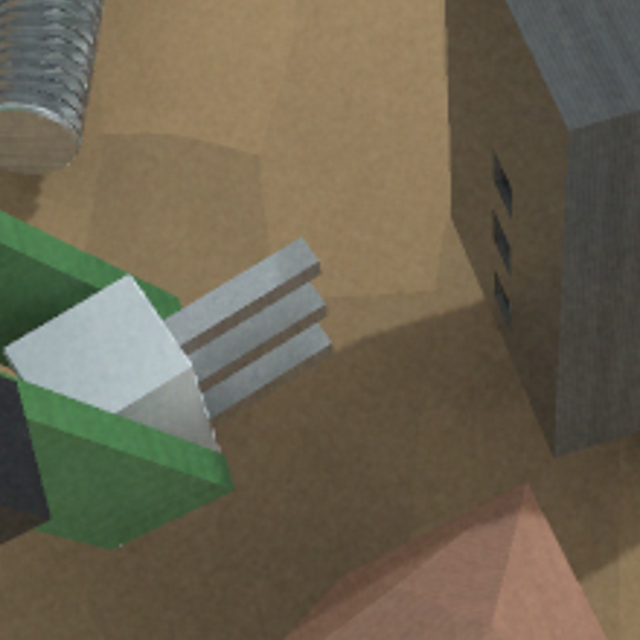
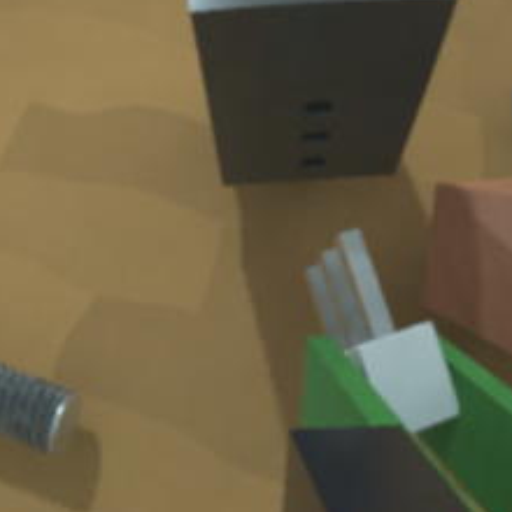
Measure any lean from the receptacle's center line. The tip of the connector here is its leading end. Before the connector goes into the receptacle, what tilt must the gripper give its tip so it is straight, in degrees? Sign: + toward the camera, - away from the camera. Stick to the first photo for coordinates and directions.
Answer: +4°
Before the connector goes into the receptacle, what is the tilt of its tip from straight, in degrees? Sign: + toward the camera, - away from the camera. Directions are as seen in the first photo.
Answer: -4°
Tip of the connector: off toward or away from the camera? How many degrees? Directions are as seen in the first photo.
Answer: Away, 4°
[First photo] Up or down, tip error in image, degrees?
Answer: Up 15°
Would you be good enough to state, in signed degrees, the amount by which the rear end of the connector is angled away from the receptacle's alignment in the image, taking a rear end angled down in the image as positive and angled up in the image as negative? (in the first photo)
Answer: +15°
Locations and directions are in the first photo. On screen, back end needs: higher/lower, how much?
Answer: Higher, 15°
